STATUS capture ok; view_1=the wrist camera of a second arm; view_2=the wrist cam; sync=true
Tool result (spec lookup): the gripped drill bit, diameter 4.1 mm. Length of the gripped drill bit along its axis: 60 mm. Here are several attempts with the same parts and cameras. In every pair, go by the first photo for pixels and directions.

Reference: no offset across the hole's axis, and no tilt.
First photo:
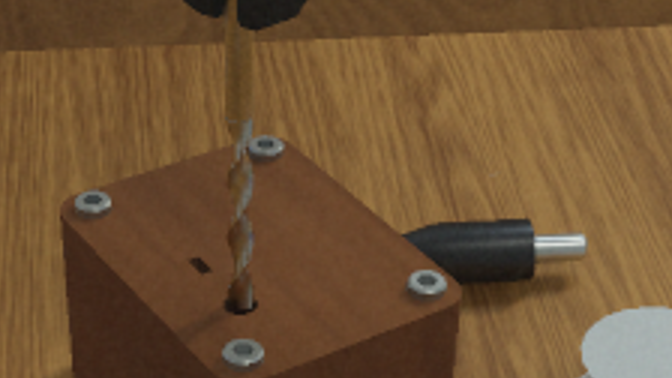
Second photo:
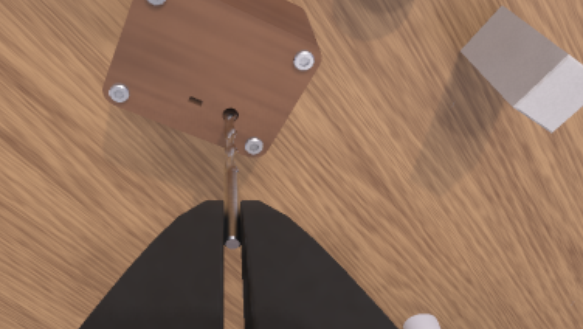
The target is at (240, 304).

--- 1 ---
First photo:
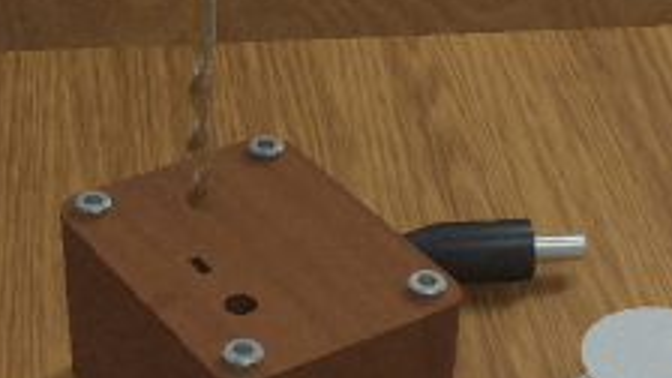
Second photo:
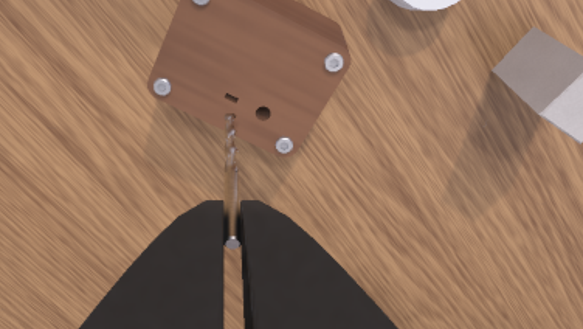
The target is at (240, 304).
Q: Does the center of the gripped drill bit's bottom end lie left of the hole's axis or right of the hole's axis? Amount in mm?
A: left, 6.3 mm
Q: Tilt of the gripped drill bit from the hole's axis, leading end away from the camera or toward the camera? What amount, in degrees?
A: away, 9 deg
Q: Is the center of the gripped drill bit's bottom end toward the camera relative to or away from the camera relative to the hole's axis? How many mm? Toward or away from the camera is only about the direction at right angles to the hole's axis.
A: away, 9.1 mm

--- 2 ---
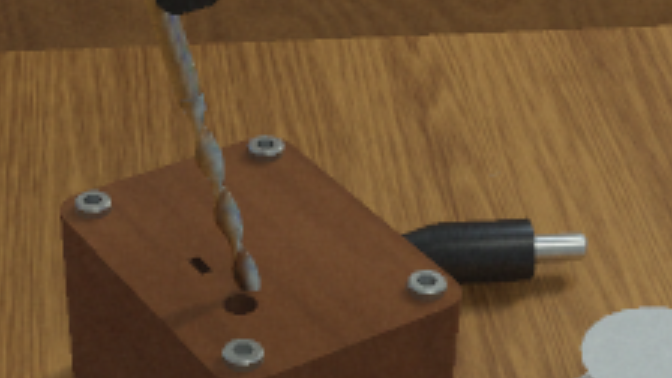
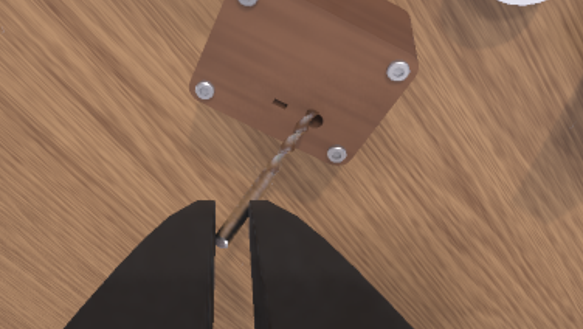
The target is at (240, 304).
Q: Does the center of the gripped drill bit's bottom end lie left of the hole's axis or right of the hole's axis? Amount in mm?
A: right, 1.4 mm
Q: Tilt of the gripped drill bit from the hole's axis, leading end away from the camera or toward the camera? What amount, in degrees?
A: toward, 7 deg
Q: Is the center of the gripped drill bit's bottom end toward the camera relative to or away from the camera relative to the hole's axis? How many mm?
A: away, 3.4 mm

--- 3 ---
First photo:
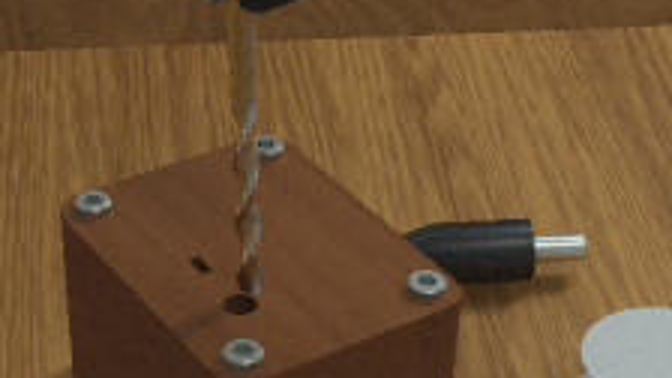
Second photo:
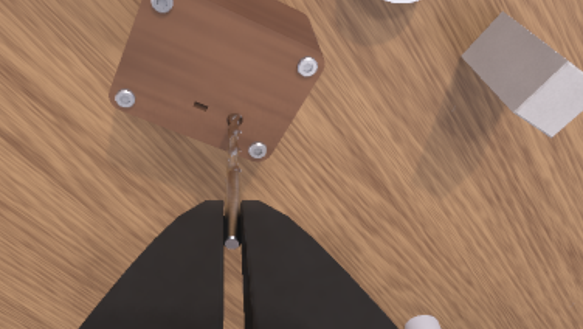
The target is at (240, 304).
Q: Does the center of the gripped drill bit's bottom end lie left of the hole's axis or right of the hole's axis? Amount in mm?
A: right, 1.4 mm
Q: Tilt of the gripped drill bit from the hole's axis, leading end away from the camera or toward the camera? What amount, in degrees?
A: toward, 1 deg
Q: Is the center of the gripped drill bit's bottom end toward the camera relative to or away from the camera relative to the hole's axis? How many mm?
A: away, 2.0 mm

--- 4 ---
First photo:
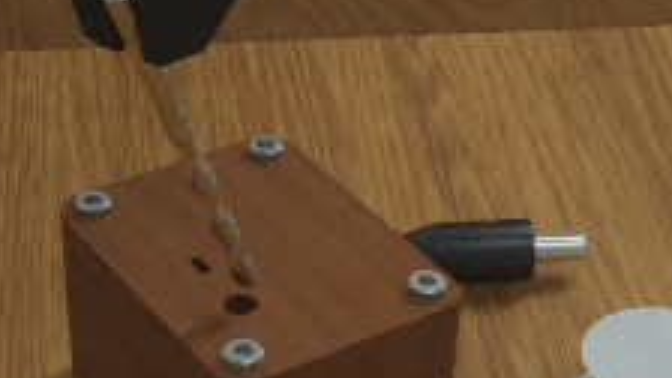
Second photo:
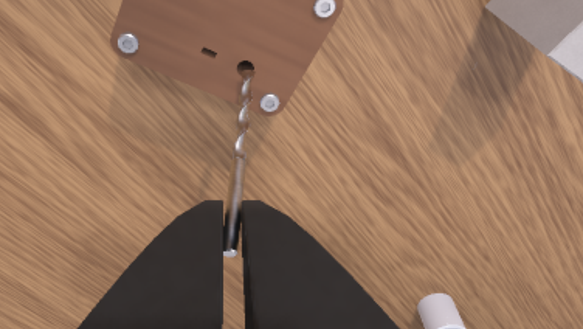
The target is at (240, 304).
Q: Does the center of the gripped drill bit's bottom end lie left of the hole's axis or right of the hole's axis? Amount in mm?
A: right, 1.1 mm
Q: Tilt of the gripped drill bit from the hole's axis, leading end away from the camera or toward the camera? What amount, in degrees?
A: away, 14 deg
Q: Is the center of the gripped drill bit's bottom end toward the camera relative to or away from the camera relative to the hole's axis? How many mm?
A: away, 0.1 mm

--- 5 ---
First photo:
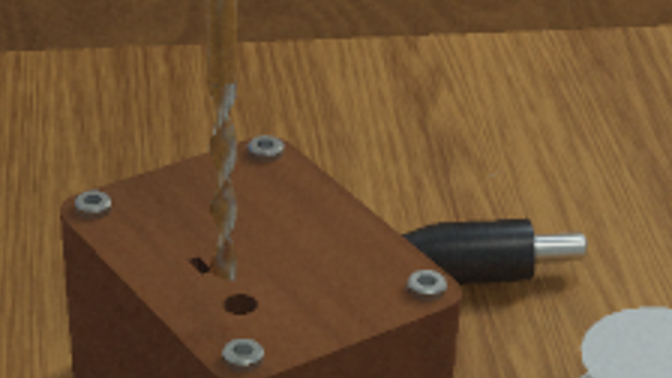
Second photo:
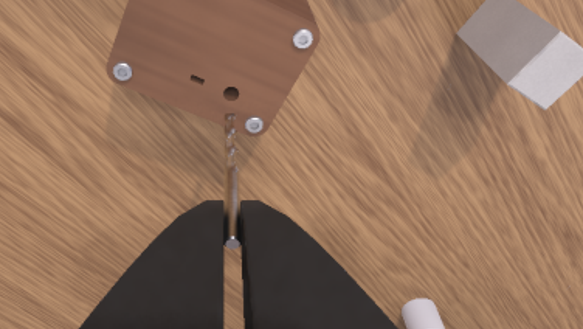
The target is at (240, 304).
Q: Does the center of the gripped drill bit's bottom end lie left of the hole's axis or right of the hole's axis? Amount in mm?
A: left, 2.4 mm
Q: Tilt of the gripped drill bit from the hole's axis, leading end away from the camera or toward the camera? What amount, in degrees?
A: 0 deg
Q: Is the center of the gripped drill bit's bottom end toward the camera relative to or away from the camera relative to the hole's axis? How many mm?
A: toward, 3.1 mm
